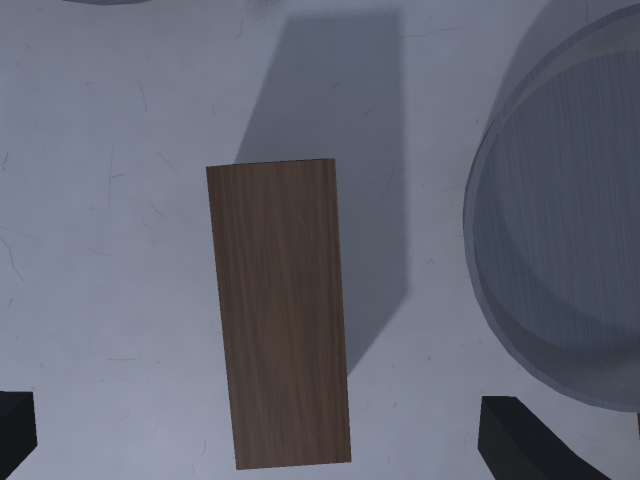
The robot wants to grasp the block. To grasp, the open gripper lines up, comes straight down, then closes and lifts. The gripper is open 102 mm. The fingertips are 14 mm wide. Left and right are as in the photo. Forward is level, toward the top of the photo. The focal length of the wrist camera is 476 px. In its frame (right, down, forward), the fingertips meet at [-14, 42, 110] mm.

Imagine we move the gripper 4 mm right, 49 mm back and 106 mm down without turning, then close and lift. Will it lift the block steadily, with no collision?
Yes.

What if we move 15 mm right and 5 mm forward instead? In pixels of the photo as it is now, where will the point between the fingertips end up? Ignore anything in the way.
[327, 400]

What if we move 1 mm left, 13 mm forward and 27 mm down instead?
[264, 325]
